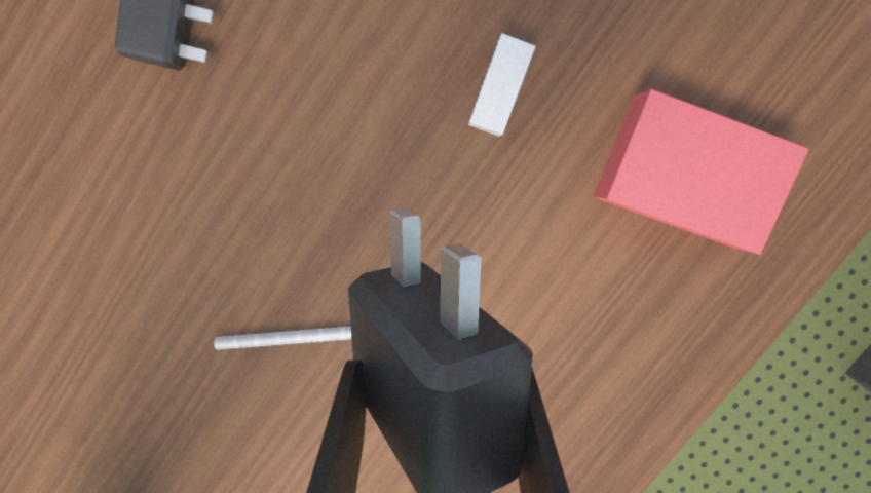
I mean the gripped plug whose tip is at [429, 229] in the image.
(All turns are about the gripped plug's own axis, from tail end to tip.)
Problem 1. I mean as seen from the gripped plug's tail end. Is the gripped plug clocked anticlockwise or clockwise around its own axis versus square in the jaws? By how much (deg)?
Clockwise, 29°
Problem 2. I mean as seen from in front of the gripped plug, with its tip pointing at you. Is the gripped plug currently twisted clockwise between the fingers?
No
